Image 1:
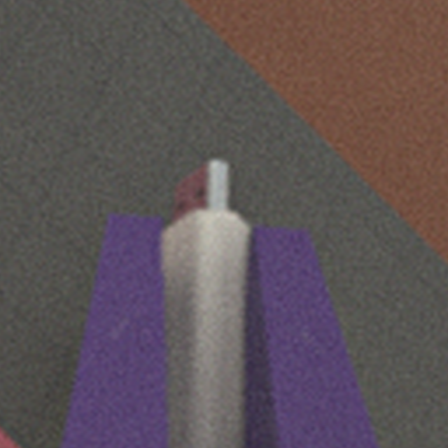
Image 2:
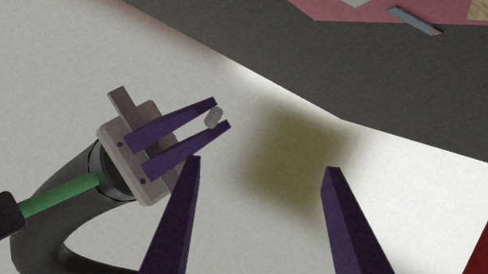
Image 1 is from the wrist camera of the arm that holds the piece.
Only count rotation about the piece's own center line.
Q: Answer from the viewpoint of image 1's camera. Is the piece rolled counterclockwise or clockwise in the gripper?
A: clockwise

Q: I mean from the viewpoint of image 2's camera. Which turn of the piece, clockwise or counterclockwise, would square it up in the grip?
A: clockwise
